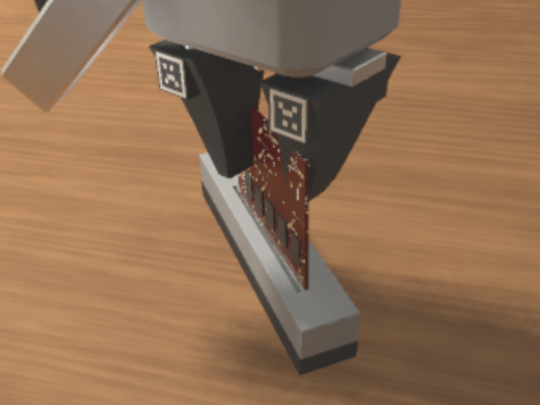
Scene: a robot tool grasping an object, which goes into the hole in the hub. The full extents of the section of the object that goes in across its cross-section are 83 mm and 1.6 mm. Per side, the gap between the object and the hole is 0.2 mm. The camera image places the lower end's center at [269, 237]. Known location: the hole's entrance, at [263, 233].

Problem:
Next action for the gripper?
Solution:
Tilt the object's top 8° towards the camera, pivoting on its lower end. Shift the object 3 mm left and 11 mm away from the camera. Then push it straight in.

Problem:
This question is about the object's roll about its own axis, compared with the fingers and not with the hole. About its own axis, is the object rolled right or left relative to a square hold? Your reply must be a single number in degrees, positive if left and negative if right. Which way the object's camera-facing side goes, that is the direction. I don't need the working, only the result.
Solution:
28

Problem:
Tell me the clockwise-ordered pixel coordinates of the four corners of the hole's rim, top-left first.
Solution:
[233, 187], [236, 186], [300, 289], [295, 290]

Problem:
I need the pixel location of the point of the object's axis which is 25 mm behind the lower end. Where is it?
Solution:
[268, 191]

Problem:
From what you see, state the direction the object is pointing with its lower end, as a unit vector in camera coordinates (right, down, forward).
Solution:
[0.08, 0.81, 0.58]

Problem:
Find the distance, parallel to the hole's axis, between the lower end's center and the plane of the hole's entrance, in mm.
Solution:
8 mm

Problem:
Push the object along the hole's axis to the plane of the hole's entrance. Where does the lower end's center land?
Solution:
[270, 249]

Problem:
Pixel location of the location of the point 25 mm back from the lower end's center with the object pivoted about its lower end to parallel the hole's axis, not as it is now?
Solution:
[269, 195]
